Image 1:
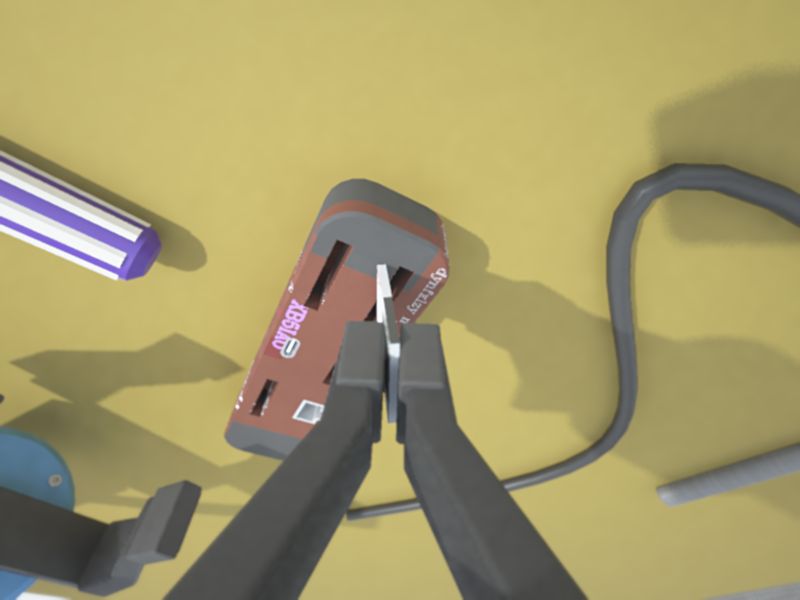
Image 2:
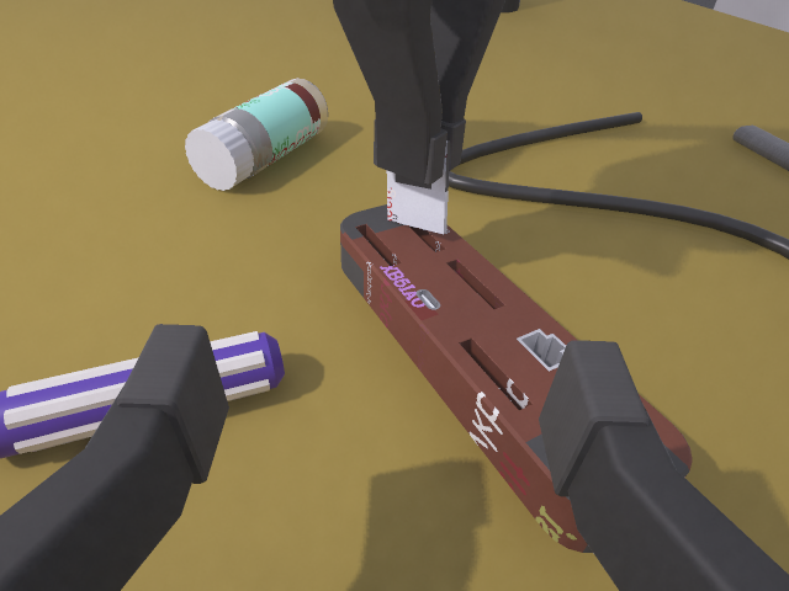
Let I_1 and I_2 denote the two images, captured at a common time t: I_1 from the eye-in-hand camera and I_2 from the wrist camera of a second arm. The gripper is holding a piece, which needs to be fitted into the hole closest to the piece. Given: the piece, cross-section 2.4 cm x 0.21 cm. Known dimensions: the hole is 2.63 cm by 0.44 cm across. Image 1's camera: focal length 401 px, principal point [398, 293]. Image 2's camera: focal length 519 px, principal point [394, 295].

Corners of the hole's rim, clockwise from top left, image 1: [399, 266], [414, 272], [372, 331], [359, 326]
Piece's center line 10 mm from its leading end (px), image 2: [416, 200]

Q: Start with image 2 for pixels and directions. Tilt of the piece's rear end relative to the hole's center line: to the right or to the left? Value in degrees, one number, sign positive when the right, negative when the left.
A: -4
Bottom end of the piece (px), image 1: [381, 302]
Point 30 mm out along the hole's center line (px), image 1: [379, 389]
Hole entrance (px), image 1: [385, 301]
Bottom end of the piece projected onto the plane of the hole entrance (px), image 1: [381, 297]

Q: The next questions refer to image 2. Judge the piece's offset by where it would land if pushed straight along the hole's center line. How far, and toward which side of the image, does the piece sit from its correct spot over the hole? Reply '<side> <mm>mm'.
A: left 1.8mm

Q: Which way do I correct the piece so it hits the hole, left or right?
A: right

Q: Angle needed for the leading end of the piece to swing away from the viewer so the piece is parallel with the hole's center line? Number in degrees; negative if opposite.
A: 11
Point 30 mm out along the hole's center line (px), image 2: [427, 154]

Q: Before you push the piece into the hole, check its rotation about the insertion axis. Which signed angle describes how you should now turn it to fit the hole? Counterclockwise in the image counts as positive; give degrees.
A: -25°
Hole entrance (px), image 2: [420, 231]
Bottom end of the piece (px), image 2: [416, 226]
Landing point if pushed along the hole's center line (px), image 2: [415, 231]
